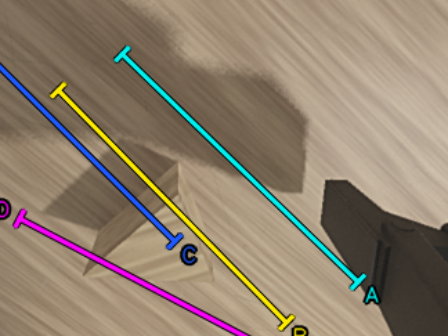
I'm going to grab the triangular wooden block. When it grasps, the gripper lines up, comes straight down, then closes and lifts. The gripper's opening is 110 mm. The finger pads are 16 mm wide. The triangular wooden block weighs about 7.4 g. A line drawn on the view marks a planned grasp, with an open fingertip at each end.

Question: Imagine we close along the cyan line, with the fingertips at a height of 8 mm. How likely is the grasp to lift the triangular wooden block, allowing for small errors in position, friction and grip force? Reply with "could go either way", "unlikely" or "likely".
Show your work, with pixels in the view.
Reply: Open fingertips: [122, 54] and [358, 281]
Way in: clear.
Between the pads: nothing. They close 7 mm to the side of it.
Answer: unlikely
